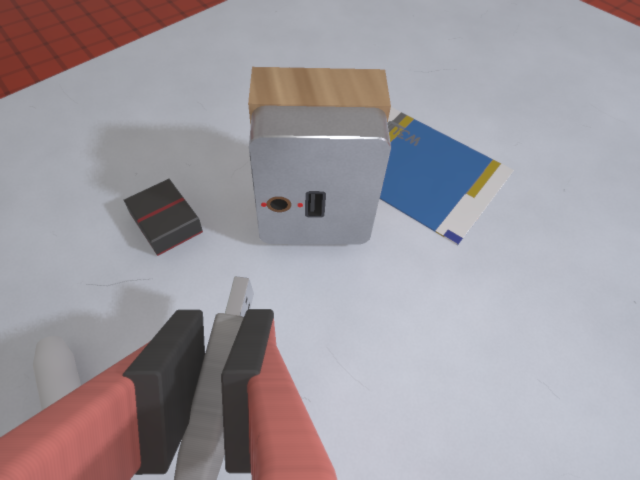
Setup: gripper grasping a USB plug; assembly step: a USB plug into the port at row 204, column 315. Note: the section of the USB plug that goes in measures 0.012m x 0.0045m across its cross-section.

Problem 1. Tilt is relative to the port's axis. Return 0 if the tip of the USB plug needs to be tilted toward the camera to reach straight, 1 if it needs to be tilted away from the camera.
1
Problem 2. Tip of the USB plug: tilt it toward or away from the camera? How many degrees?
Away, 7°
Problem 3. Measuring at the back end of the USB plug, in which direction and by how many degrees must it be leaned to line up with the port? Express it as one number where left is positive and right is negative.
-9°
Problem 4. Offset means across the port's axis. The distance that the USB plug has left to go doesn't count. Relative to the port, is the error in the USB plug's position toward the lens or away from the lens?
Toward the lens
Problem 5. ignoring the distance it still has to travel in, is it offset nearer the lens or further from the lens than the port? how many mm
nearer the lens, 2.8 mm
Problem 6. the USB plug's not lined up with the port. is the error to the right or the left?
to the left
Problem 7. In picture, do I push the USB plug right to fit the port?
Yes
